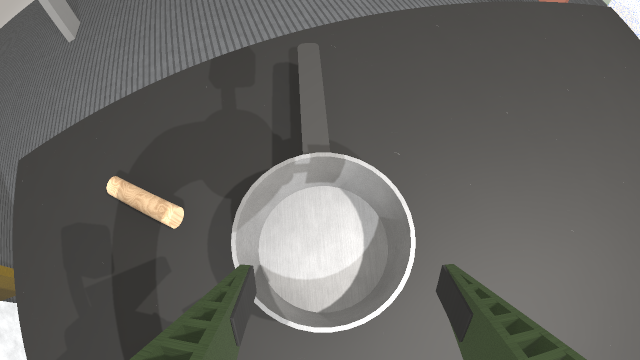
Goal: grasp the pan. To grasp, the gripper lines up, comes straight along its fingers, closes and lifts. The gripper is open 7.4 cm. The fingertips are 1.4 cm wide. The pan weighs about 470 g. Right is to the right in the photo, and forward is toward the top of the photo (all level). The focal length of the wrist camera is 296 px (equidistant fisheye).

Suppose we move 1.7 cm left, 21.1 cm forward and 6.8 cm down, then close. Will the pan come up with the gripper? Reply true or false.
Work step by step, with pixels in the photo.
Open fingertips: (275, 40) and (354, 40)
Their height above the table: 7.0 cm
Way in: clear.
Between the pads: nothing. They close 2.9 cm short of it.
Answer: false
